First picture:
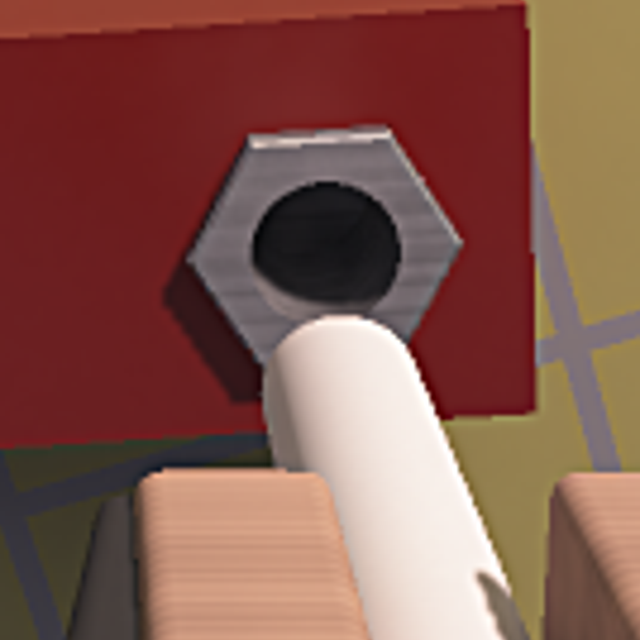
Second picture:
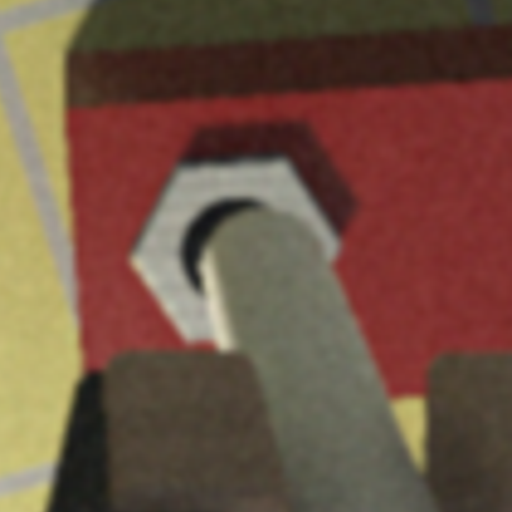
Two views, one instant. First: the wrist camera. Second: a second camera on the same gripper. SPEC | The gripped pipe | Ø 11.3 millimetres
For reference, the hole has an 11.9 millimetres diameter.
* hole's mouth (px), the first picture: (325, 254)
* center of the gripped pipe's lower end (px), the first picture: (339, 391)
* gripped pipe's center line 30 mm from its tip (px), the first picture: (395, 566)
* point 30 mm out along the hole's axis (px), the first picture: (371, 383)
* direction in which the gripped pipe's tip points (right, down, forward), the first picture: [-0.01, -0.24, 0.97]
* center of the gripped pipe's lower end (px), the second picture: (264, 266)
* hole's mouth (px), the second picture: (236, 252)
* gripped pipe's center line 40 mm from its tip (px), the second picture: (326, 457)
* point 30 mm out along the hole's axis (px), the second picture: (269, 365)
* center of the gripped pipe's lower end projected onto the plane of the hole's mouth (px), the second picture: (244, 206)
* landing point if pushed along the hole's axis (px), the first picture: (315, 312)
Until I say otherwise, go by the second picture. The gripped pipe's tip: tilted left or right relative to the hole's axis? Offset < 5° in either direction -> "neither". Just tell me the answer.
neither
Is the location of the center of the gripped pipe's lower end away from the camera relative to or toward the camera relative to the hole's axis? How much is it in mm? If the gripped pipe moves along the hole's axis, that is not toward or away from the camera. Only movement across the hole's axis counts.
toward, 4.4 mm
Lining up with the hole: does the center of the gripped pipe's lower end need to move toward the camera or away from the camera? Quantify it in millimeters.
away, 4.4 mm
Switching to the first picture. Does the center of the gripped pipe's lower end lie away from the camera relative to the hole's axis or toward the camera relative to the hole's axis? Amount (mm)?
away, 4.3 mm
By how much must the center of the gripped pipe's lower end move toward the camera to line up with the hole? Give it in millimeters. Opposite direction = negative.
4.3
